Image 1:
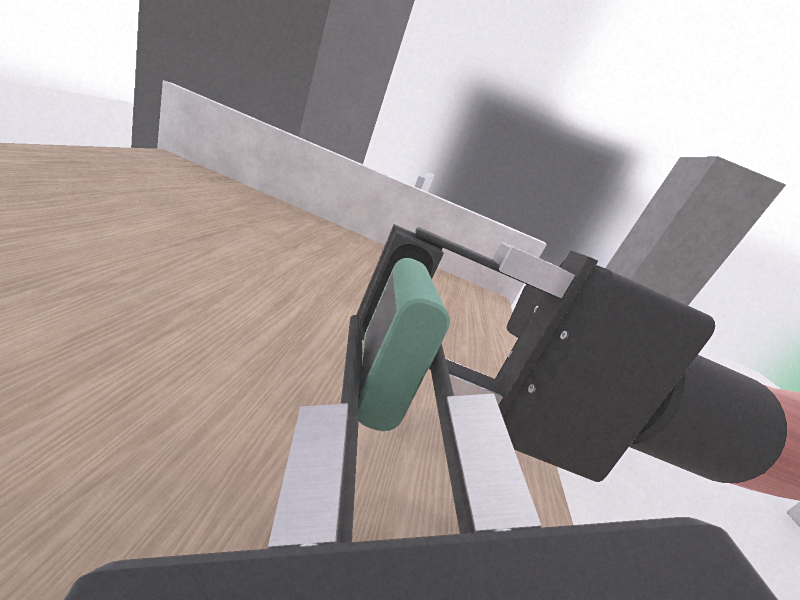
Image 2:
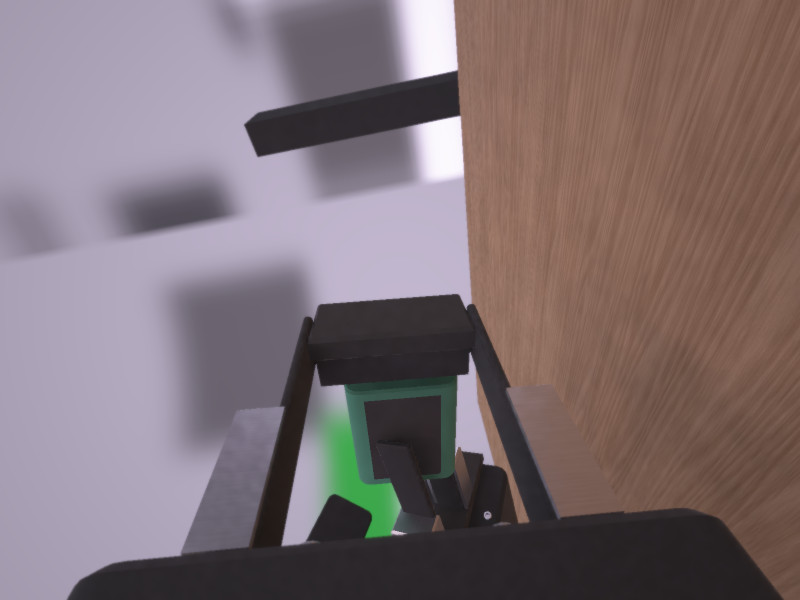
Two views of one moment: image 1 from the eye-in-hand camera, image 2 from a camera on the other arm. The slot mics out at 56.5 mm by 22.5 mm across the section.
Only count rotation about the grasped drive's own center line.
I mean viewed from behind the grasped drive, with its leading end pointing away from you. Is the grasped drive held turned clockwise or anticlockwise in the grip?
Clockwise

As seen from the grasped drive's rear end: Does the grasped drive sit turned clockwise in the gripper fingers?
Yes
